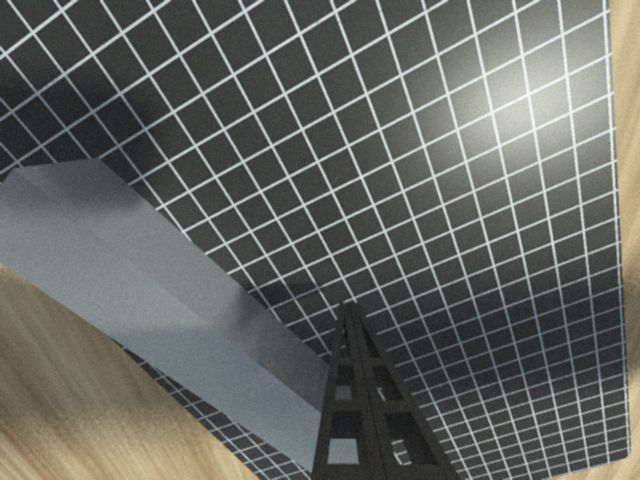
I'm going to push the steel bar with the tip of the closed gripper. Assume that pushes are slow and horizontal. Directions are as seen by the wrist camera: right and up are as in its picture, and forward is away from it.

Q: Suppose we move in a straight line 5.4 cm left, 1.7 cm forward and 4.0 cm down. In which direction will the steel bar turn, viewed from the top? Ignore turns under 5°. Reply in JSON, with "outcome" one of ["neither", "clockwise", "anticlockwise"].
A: {"outcome": "clockwise"}
